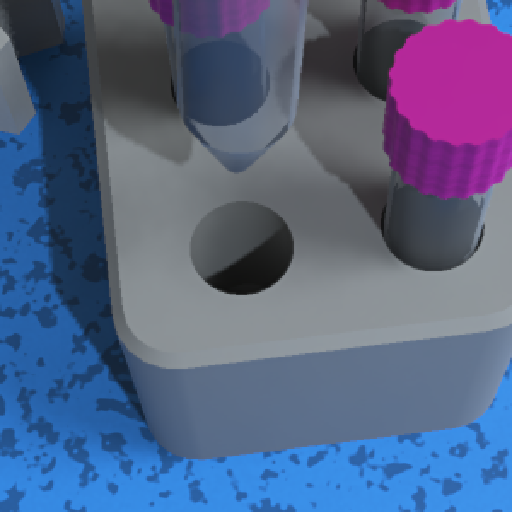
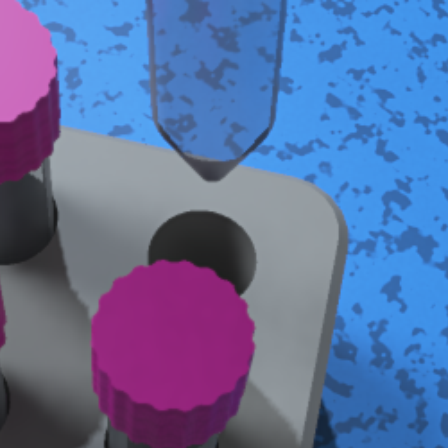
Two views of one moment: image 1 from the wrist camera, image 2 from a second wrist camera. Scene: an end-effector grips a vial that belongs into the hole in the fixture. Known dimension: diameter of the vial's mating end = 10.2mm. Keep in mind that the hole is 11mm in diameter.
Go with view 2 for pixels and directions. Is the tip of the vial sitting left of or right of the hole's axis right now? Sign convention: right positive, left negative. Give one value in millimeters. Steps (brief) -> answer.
Tip at x=212, y=169, hole at x=202, y=258
Gap along the axis ≈ 16.4 mm
Pushed straight in, it lands at x=200, y=259
Its miss has a component of 2.1 px left
Scale that way ≈ 10.01 px/mm
Offset = 2.1 / 10.01 = 0.2 mm
Final answer: -0.2
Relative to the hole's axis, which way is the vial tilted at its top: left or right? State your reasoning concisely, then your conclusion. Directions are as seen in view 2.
Tip at x=212, y=169
20 mm back along its center line: x=216, y=17
If it were straight, that would be at x=232, y=20
The difference has a component of 16.8 px left
At about 13.7 px/mm, that's 16.8 / 13.7 = 1.2 mm
Its top leans asin(1.2 / 20) = 3° that way, so its tip points right
Final answer: Left
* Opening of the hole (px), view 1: x=241, y=247
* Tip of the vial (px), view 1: x=236, y=160
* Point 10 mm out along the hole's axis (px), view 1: x=237, y=198
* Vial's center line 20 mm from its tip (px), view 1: x=239, y=16
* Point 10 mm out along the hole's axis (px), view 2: x=209, y=207
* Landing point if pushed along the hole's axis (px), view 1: x=243, y=246
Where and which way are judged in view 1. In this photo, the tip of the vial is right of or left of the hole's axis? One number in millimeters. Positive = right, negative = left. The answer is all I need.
0.2
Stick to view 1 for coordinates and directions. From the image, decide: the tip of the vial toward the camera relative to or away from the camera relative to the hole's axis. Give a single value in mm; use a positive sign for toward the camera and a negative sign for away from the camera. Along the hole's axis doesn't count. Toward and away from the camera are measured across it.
-0.1
